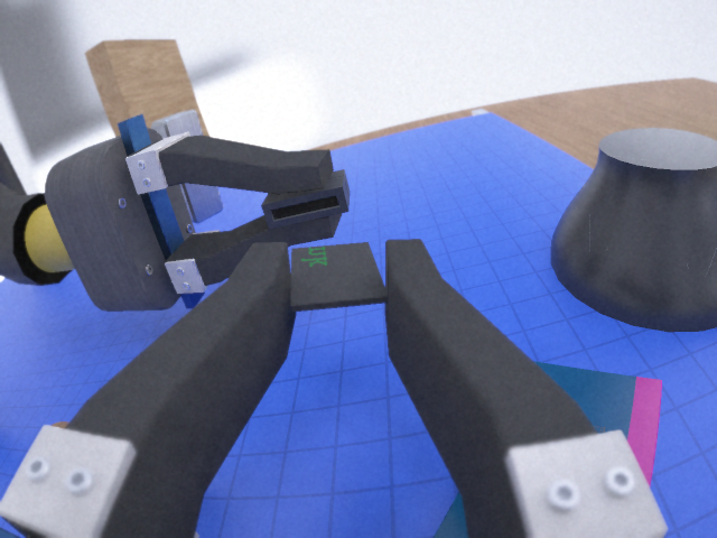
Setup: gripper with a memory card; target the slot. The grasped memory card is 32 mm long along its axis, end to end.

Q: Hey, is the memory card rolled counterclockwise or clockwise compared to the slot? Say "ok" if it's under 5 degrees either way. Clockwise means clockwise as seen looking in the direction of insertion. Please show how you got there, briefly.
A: Across its leading end, its midline runs from [292, 251] to [368, 244]
Matched to the slot, that would run from [293, 257] to [367, 238]
So it's rolled about 11° clockwise
Answer: clockwise
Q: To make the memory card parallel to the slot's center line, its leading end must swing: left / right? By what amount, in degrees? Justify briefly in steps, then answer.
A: Leading end at [330, 247]
30 mm back along its center line: [339, 300]
If it were straight, that would be at [322, 303]
The difference has a component of 15.0 px right
At about 4.01 px/mm, that's 15.0 / 4.01 = 3.7 mm
Its rear end leans asin(3.7 / 30) = 7° that way, so its leading end points left
Answer: 7 degrees right
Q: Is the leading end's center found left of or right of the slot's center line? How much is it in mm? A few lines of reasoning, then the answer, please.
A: Leading end at [330, 247], slot at [304, 208]
Gap along the axis ≈ 30.2 mm
Pushed straight in, it lands at [335, 211]
Its miss has a component of 30.7 px right
Scale that way ≈ 2.63 px/mm
Offset = 30.7 / 2.63 = 11.7 mm
Answer: 11.7 mm right
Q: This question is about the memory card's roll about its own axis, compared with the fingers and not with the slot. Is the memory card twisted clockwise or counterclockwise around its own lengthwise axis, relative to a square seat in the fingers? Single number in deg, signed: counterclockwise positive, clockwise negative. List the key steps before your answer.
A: Across its leading end, its midline runs from [292, 251] to [368, 244]
Square in the fingers, that would run from [292, 251] to [368, 244]
So it's rolled about 0°
Answer: 0
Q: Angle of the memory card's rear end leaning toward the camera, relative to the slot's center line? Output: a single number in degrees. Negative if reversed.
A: +4
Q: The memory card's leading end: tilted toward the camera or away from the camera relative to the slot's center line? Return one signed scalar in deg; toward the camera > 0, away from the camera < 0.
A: -4
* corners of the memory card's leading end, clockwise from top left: [291, 248], [368, 241], [368, 247], [292, 254]
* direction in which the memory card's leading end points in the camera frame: [-0.14, -0.48, 0.87]
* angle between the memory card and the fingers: 8 degrees
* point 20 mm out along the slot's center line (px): [297, 230]
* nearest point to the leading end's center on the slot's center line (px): [292, 244]
